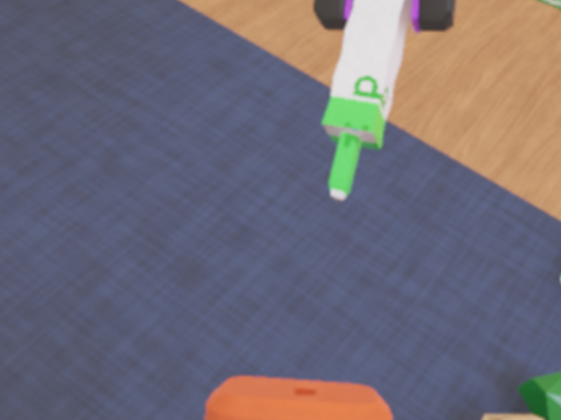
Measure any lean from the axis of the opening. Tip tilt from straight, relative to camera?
11° toward the camera.
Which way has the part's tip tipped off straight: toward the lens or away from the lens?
Toward the lens, by 11°.
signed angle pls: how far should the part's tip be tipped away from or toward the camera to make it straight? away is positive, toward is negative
+11°
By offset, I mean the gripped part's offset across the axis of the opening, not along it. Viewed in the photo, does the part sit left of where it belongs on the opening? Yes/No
No
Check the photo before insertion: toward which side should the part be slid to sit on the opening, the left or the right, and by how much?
The left, 2.6 mm
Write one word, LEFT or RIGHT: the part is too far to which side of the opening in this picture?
RIGHT
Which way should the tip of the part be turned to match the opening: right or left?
Right
